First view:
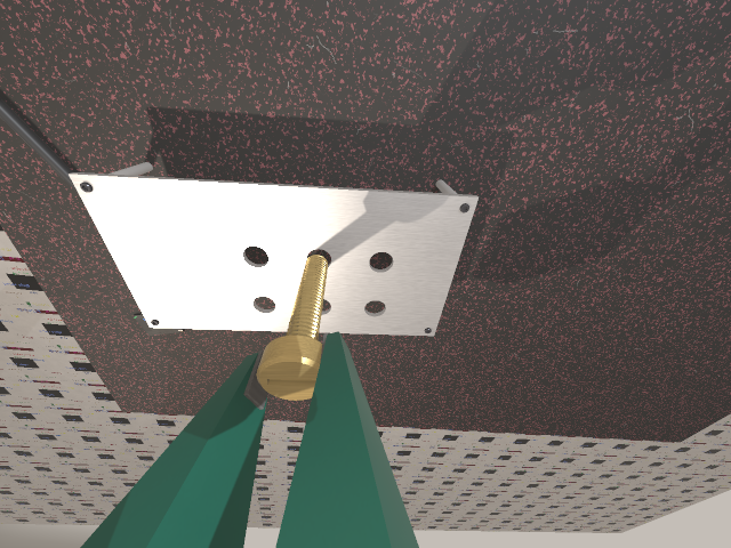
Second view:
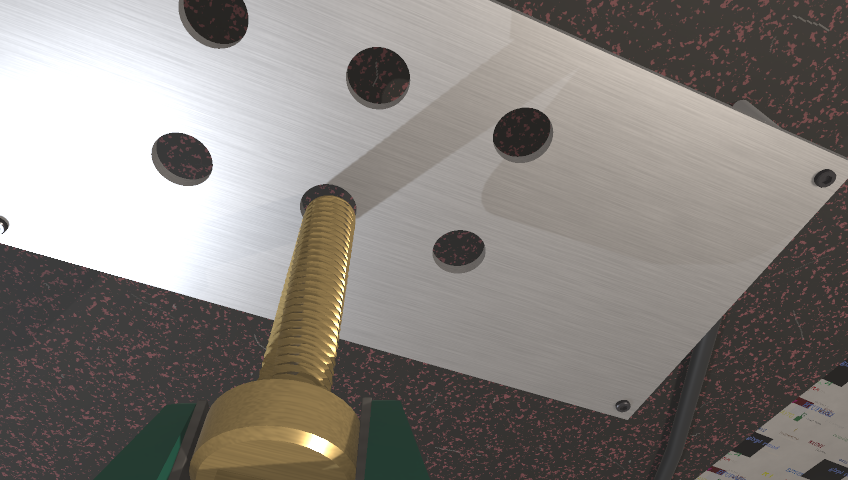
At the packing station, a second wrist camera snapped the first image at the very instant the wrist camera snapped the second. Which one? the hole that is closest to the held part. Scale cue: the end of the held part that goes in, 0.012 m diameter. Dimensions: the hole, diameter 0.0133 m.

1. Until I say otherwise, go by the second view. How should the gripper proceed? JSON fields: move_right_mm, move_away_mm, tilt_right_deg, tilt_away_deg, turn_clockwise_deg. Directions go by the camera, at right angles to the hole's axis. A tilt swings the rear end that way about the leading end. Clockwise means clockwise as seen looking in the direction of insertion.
{"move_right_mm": -0.8, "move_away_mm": 0.3, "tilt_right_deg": 0, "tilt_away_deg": 0, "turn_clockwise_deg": 0}
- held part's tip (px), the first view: [317, 263]
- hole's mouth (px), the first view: [319, 259]
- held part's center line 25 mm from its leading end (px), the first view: [311, 293]
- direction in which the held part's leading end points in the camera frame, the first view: [-0.02, -0.55, 0.83]
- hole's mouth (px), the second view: [328, 208]
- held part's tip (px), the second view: [330, 216]
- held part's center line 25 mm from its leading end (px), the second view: [316, 283]
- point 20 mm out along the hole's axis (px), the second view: [317, 259]
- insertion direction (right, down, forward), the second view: [-0.02, -0.56, 0.83]
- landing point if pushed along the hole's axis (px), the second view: [332, 208]
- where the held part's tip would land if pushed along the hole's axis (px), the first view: [317, 260]
